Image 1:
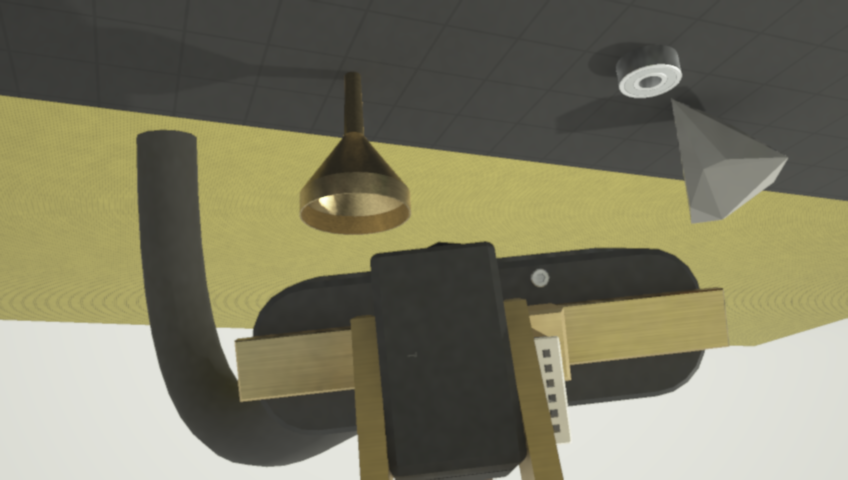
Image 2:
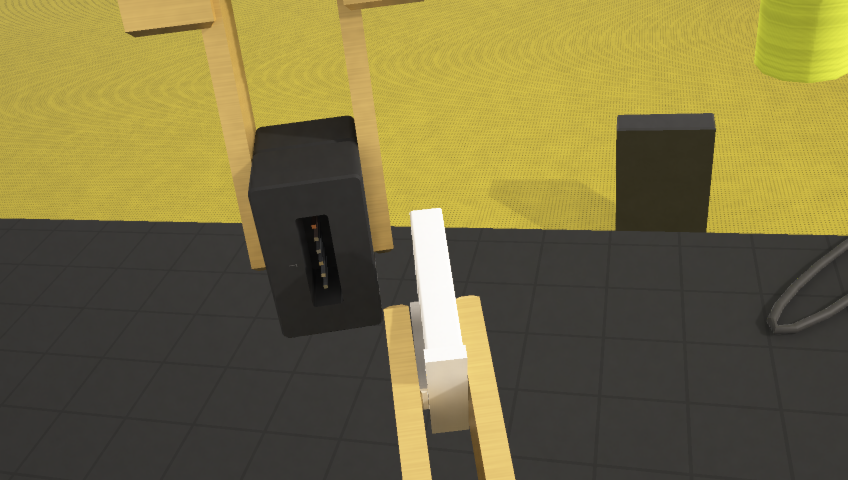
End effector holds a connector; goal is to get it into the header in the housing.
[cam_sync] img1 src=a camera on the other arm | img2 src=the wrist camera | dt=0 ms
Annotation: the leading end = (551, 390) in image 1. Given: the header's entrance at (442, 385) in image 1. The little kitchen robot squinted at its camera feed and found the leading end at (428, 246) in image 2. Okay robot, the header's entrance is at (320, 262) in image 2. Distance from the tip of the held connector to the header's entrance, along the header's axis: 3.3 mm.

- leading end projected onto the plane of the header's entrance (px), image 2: (425, 235)
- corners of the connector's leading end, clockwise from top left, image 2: (409, 209), (441, 206), (445, 278), (416, 281)
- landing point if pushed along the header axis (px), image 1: (554, 387)
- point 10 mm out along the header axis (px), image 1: (442, 396)

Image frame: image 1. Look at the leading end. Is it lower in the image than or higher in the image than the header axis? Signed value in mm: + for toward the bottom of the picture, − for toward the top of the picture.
0.4

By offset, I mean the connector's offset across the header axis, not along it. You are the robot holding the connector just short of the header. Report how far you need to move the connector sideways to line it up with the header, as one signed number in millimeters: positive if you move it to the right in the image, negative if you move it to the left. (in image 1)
-18.3 mm

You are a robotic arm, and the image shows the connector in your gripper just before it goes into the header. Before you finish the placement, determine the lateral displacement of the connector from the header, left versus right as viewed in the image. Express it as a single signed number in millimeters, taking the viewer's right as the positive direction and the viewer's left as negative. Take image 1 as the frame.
+18.3 mm
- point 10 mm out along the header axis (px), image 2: (321, 298)

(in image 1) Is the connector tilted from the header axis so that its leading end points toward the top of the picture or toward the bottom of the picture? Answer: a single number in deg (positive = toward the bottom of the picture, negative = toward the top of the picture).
14

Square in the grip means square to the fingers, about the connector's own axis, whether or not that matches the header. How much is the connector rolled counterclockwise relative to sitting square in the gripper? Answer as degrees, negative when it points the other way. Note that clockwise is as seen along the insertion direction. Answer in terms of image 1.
0

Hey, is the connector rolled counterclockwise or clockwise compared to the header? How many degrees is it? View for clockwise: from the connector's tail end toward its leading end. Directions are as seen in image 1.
0°

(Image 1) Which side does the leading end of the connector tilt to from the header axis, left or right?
right

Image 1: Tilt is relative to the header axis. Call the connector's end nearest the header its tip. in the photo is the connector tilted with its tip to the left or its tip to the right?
right

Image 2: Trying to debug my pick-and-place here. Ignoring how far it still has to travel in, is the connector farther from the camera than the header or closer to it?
Closer
